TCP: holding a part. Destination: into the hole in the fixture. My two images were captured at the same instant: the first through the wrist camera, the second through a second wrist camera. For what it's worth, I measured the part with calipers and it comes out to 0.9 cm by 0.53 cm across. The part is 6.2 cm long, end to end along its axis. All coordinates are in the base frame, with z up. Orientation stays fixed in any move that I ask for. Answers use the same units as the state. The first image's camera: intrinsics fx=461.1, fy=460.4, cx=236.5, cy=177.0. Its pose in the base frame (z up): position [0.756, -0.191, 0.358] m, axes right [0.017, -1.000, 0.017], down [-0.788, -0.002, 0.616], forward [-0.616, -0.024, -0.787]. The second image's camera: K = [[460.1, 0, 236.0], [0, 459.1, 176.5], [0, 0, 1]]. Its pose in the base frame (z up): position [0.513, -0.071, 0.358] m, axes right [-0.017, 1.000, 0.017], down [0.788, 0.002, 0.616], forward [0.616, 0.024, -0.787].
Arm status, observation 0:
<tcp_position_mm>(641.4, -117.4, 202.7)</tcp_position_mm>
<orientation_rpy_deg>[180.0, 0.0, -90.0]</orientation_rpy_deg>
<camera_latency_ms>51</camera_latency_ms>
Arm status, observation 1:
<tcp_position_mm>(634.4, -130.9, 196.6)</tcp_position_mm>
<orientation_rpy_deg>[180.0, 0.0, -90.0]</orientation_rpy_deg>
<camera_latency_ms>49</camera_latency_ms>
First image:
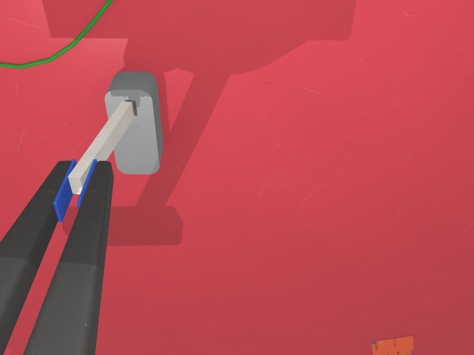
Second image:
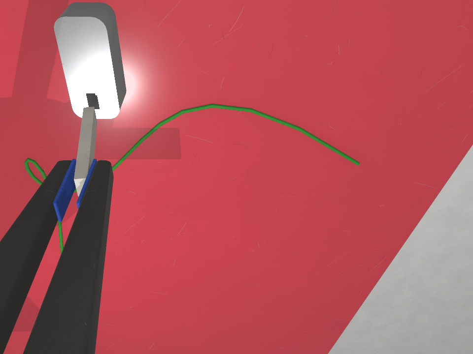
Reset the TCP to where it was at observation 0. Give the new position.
(641.4, -117.4, 202.7)
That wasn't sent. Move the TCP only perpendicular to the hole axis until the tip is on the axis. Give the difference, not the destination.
(-3.7, 0.2, 0.0)
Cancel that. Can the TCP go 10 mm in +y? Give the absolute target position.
(634.4, -120.9, 196.6)
